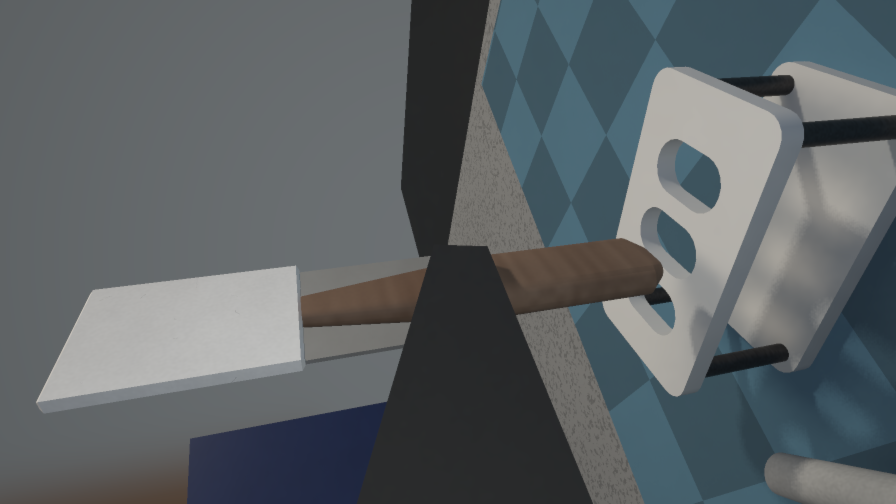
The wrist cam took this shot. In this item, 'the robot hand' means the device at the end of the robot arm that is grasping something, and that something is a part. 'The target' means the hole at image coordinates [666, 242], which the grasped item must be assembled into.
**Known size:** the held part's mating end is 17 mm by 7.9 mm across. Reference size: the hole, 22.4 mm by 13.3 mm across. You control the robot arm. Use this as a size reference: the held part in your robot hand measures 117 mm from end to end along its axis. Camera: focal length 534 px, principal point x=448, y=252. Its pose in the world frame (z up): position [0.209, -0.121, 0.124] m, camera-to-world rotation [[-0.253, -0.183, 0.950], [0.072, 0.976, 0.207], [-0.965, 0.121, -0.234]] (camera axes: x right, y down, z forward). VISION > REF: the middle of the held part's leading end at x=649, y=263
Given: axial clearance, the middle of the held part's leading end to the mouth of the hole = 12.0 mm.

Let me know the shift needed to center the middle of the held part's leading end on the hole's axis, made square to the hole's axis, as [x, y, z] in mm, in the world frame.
[10.4, -1.7, 0.0]
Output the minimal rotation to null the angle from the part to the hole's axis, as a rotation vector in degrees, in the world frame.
[0, 0, 0]
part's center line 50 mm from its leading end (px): x=436, y=293
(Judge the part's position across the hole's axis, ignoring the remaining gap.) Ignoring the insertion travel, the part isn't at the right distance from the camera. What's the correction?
Move it farther from the camera.
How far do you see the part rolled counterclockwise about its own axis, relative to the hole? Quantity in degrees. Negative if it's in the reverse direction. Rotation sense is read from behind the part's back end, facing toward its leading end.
2.1
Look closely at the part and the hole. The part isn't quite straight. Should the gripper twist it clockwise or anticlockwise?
clockwise
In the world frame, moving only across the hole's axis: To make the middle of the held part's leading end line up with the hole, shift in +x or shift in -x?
+x
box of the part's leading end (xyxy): [636, 246, 663, 280]
